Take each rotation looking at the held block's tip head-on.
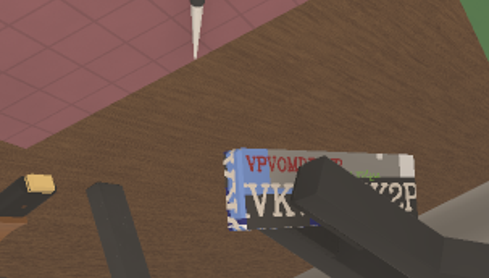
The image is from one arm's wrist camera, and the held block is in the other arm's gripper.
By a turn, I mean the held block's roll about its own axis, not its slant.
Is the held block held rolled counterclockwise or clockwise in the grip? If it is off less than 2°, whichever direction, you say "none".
clockwise

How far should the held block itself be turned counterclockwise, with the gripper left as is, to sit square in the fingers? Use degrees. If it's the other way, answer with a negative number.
9

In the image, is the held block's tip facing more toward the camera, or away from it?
toward
